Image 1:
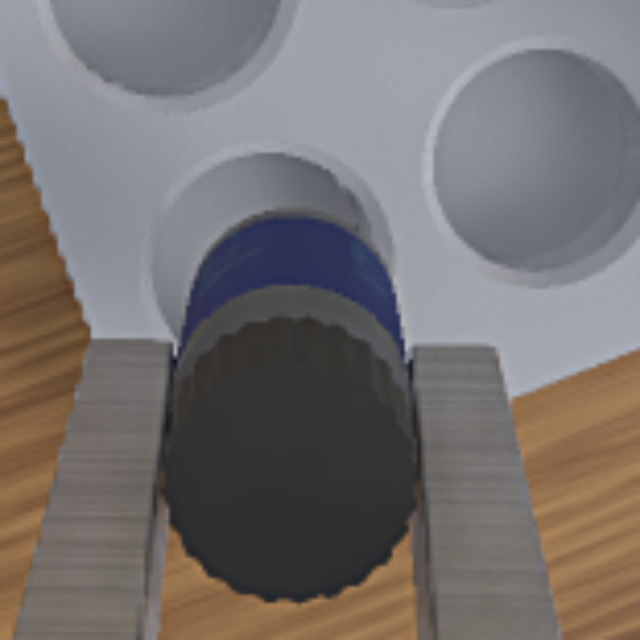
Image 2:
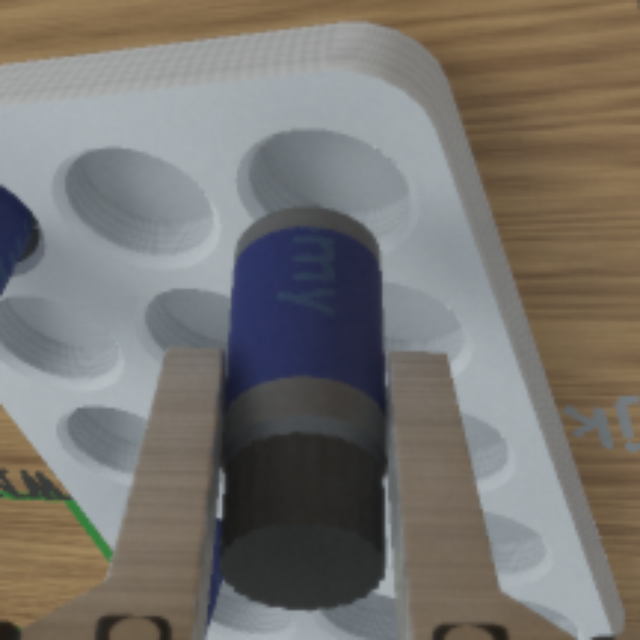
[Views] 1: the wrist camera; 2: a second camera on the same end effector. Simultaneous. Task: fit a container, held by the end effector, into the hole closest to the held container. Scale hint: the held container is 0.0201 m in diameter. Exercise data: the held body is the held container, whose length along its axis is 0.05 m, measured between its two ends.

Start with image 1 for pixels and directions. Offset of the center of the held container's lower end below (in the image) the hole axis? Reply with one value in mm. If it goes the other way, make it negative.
+1.2

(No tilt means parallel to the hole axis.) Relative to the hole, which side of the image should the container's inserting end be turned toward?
Left

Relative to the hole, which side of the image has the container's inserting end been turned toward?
Right

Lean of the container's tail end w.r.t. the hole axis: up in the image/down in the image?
down

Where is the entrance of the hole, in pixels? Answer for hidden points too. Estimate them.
(268, 269)

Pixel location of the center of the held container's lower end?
(292, 303)

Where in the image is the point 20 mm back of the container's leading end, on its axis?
(291, 364)

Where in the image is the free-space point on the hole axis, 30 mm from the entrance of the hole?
(335, 337)

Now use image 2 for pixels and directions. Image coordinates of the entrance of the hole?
(326, 197)

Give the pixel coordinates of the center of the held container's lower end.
(307, 248)

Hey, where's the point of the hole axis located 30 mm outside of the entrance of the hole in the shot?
(276, 364)

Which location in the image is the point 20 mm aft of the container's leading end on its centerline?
(305, 362)

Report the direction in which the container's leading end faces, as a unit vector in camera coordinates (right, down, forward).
[0.03, -0.73, 0.69]

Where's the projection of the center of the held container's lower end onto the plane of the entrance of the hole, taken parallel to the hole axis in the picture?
(324, 191)

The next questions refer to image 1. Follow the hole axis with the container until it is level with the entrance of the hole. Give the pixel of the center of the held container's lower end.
(270, 280)

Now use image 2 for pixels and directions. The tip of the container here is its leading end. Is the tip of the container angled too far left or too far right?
Too far left

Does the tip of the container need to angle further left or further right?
Further right
